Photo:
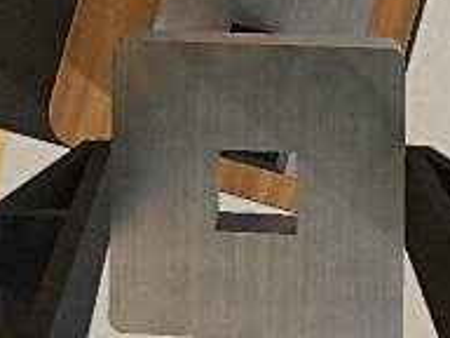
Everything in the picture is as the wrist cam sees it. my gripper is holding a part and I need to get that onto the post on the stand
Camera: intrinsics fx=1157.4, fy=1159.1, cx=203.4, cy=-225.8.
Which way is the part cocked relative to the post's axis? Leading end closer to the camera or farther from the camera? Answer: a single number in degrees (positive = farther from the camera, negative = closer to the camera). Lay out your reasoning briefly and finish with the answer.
Leading end at x=258, y=173
10 mm back along its center line: x=253, y=203
If it were straight, that would be at x=261, y=205
The difference has a component of 2.0 px closer to the camera
At about 9.29 px/mm, that's 2.0 / 9.29 = 0.2 mm
Its tail end leans asin(0.2 / 10) = 1° that way, so its leading end points farther from the camera
Final answer: 1
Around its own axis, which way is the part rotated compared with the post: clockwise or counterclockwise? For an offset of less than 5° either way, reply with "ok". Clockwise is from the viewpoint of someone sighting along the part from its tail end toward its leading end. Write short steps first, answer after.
Across its leading end, its midline runs from x=119, y=168 to x=400, y=179
Matched to the post, that would run from x=124, y=132 to x=394, y=216
So it's rolled about 15° counterclockwise
Final answer: counterclockwise
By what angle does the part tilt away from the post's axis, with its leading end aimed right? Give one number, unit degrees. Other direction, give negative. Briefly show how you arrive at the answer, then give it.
Leading end at x=258, y=173
10 mm back along its center line: x=253, y=203
If it were straight, that would be at x=261, y=205
The difference has a component of 7.0 px left
At about 9.25 px/mm, that's 7.0 / 9.25 = 0.8 mm
Its tail end leans asin(0.8 / 10) = 5° that way, so its leading end points right
Final answer: 5
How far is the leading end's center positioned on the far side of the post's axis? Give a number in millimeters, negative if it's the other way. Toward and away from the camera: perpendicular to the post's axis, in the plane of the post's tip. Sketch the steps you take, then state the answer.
Leading end at x=258, y=173, post at x=261, y=138
Gap along the axis ≈ 6.9 mm
Pushed straight on, it lands at x=256, y=155
Its miss has a component of 16.3 px farther from the camera
Scale that way ≈ 8.19 px/mm
Offset = 16.3 / 8.19 = 2.0 mm
Final answer: 2.0
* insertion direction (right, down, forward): [0.01, 0.01, 1.00]
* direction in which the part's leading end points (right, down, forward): [0.09, 0.02, 1.00]
